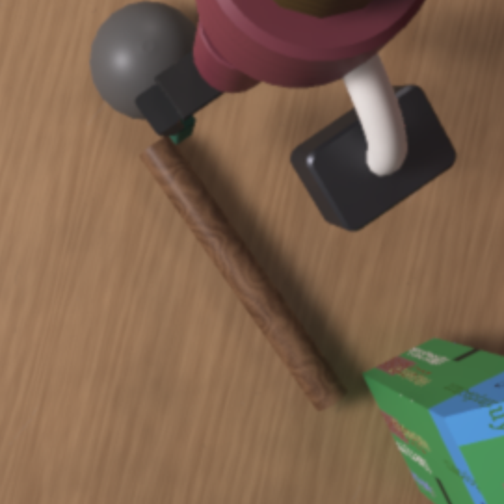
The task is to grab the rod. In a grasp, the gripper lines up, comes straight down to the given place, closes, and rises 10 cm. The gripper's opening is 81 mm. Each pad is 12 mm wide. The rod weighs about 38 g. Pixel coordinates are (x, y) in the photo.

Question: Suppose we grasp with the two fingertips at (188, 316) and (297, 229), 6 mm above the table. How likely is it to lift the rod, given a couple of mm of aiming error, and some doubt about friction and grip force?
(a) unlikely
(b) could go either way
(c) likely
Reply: c
